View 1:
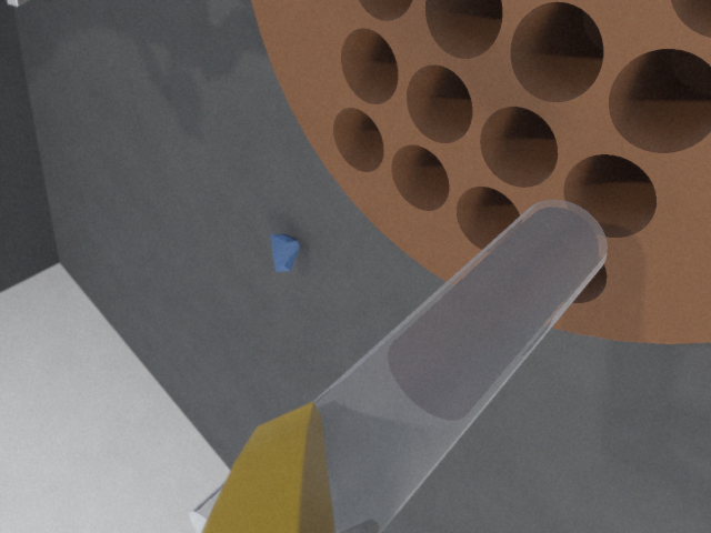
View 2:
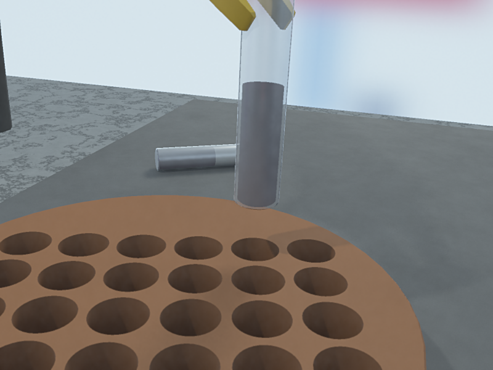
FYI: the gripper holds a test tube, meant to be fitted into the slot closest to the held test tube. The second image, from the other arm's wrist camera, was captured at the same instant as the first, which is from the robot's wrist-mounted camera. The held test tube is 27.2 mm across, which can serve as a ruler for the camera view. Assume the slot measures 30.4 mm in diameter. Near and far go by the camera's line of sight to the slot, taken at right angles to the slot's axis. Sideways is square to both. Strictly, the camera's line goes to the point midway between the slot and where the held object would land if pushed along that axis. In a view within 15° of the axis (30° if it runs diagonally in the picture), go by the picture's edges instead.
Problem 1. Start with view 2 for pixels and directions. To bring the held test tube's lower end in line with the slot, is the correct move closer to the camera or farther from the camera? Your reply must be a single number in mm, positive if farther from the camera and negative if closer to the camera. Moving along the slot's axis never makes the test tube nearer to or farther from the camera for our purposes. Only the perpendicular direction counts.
0.9

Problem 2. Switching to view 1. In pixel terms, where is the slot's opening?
(607, 197)

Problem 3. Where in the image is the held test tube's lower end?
(562, 239)

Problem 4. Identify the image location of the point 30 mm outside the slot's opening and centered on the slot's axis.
(567, 239)

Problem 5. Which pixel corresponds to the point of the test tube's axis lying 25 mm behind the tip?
(521, 281)

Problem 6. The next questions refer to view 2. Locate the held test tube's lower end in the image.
(256, 201)

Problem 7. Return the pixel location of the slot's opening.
(255, 248)

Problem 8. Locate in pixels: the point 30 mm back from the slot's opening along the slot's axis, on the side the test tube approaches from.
(257, 205)

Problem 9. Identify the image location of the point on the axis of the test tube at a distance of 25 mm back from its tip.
(258, 162)

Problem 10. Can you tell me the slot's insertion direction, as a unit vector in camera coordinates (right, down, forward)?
[-0.05, 0.93, 0.37]

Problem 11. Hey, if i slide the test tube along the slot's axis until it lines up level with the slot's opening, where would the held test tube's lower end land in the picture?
(253, 249)

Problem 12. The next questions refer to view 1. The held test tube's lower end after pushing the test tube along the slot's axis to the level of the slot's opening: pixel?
(606, 193)
